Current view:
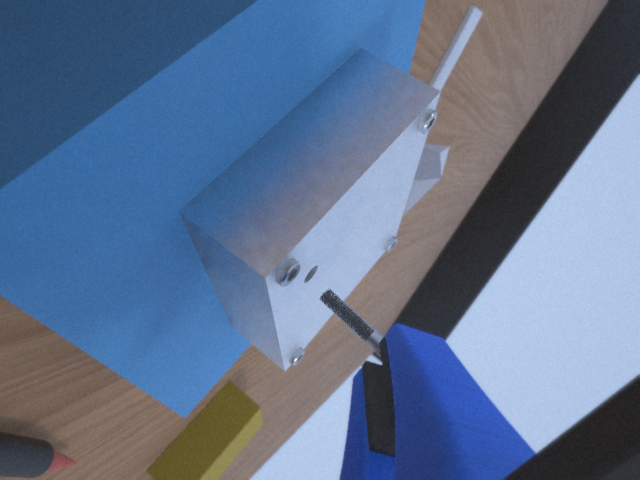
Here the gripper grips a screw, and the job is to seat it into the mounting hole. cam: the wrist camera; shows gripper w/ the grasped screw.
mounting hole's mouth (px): (311, 274)
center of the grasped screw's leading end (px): (324, 293)
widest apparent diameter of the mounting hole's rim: 22 px
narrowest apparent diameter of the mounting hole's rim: 6 px
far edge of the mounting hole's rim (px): (313, 276)
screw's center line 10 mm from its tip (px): (354, 321)
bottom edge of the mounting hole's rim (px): (304, 282)
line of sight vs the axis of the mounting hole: 74.7°
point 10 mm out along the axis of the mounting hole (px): (343, 298)
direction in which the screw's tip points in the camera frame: [-0.71, -0.63, 0.32]
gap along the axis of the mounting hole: 5.4 mm
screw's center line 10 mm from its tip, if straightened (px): (357, 318)
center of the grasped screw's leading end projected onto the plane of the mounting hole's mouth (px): (307, 281)
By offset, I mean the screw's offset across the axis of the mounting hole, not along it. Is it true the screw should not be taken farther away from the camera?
Yes
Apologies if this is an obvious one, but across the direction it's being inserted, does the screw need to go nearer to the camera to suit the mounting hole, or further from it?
nearer
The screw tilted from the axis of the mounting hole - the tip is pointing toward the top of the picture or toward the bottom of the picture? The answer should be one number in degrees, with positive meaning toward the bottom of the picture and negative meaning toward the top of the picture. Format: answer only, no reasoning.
-5.8
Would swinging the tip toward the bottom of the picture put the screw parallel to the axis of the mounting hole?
yes
